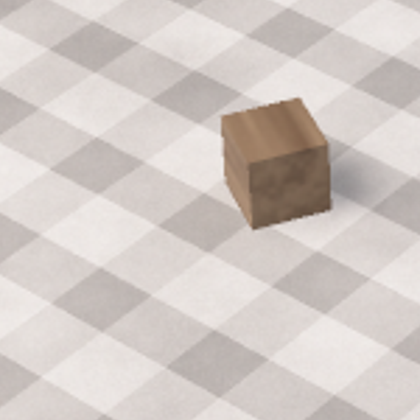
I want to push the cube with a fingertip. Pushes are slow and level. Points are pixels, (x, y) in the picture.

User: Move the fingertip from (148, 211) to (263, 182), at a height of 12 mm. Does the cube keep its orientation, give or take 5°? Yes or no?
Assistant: No
